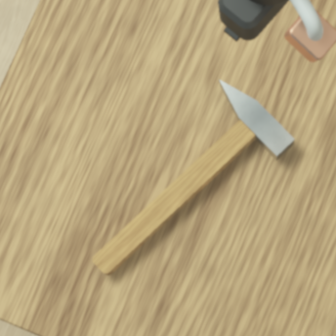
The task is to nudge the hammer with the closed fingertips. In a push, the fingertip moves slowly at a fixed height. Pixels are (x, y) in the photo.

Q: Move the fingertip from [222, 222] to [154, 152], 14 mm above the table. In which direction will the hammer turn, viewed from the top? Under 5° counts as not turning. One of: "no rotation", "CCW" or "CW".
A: CW
